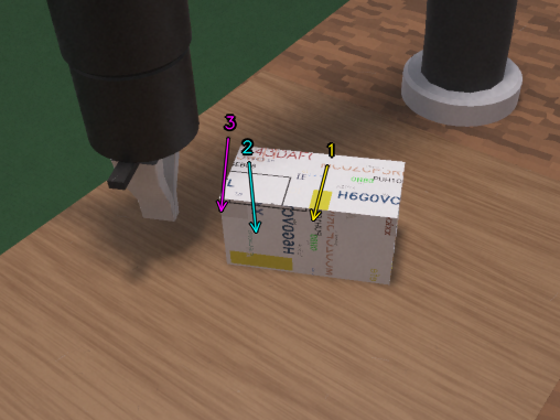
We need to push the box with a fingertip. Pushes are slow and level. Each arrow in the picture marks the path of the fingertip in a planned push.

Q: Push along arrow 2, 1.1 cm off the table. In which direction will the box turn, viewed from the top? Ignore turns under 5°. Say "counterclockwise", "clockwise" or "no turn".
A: counterclockwise
